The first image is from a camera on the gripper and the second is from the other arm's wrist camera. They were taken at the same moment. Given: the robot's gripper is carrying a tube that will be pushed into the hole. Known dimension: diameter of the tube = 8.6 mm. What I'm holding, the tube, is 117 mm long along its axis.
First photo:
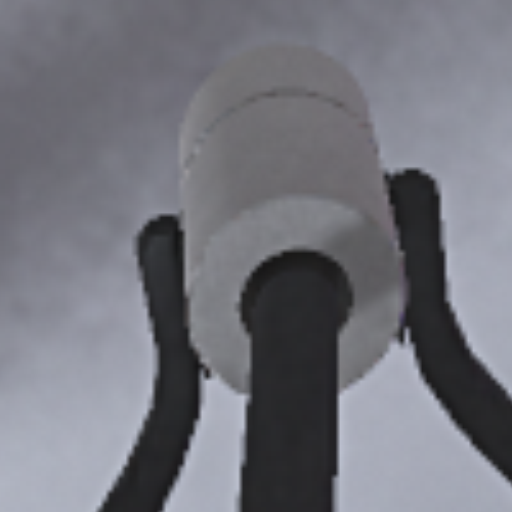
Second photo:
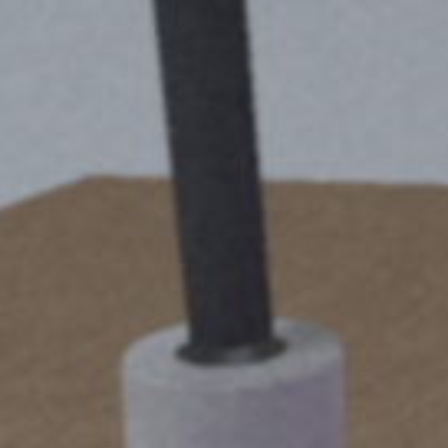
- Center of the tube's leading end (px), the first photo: (296, 309)
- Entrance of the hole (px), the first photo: (295, 303)
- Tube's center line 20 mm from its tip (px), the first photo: (292, 390)
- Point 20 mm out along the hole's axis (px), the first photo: (305, 384)
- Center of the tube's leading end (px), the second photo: (231, 337)
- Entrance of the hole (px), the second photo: (231, 349)
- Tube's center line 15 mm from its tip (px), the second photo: (216, 186)
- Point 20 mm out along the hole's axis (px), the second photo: (226, 146)
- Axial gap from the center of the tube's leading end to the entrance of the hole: 1.3 mm
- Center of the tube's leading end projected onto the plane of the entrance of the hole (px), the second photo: (231, 349)
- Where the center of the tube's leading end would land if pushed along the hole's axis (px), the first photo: (296, 304)
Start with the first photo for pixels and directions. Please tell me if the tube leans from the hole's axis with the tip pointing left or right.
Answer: Right
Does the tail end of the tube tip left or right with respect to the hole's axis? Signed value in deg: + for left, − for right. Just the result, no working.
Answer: +4
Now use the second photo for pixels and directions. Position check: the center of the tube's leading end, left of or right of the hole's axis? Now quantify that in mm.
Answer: 0.0 mm
